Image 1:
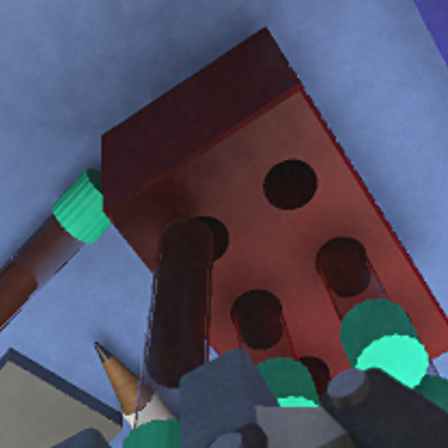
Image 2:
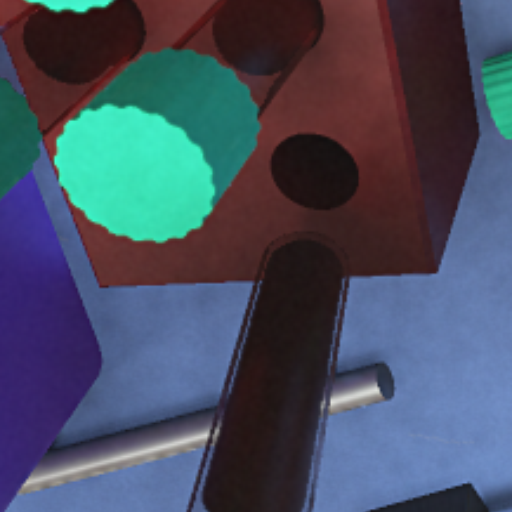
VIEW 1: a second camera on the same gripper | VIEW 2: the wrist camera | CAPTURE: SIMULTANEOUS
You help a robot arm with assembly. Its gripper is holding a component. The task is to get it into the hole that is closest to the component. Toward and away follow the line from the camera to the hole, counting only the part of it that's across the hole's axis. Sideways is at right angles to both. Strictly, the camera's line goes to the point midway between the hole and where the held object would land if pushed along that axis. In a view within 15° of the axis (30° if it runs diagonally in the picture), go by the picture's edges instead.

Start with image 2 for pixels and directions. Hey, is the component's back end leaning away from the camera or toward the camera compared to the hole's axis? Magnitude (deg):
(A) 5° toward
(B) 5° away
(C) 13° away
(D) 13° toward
A
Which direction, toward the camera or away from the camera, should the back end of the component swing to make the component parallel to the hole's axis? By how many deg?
away, 5°
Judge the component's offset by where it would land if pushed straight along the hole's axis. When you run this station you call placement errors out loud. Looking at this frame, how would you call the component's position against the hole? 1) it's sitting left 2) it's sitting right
2
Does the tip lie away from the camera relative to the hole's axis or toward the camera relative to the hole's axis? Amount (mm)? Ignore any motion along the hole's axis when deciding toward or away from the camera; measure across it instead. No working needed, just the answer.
away, 6 mm
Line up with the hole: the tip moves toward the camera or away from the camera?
toward
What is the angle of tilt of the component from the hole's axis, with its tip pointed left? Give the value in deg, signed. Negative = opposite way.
7
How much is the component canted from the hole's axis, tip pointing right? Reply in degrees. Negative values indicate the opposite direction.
-7
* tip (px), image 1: [186, 237]
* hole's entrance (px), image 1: [202, 240]
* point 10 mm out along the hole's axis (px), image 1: [208, 265]
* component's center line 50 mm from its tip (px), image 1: [170, 429]
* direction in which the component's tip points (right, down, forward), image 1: [0.01, -0.53, 0.85]
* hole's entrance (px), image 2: [314, 172]
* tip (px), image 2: [307, 263]
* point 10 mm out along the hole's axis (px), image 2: [290, 215]
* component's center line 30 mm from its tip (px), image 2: [266, 444]
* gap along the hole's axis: 9 mm
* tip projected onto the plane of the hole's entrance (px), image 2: [328, 221]
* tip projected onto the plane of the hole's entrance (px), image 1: [182, 214]
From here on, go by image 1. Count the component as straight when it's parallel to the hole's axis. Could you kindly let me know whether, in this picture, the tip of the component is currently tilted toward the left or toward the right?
The tip is tilted toward the right.
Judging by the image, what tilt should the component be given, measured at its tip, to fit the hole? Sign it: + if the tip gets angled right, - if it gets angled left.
-8°
